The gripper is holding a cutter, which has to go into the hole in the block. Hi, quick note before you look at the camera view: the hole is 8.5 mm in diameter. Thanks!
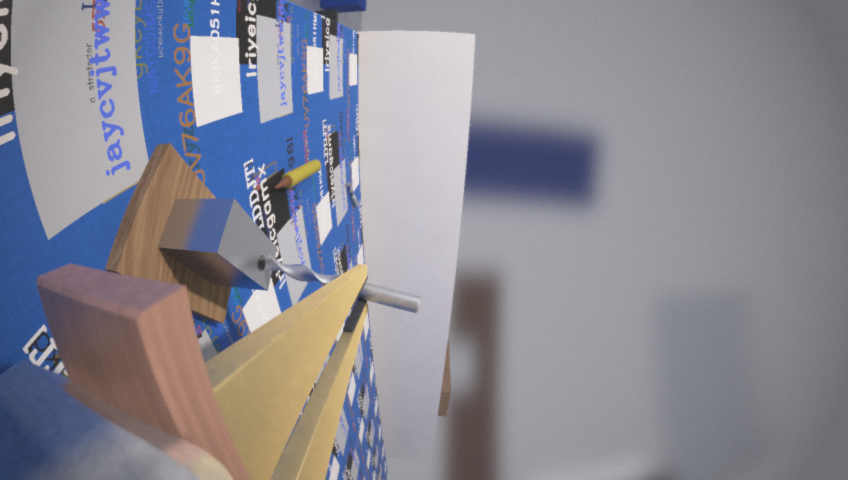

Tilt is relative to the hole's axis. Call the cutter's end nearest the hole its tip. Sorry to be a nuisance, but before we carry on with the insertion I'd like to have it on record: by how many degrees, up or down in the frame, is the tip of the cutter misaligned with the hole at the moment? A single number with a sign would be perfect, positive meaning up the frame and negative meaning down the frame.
+11°
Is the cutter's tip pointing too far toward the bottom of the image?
No
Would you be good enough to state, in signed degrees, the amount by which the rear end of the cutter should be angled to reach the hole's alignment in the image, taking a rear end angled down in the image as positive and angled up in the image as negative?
-11°
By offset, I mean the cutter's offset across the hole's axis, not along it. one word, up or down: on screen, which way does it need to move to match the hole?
down
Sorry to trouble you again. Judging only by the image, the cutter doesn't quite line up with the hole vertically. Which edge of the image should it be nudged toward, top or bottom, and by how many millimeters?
Bottom, 0.9 mm
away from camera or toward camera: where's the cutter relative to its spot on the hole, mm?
away from camera, 2.9 mm
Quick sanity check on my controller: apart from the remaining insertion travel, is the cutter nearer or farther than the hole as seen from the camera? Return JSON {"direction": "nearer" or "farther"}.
{"direction": "farther"}
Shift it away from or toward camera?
Toward
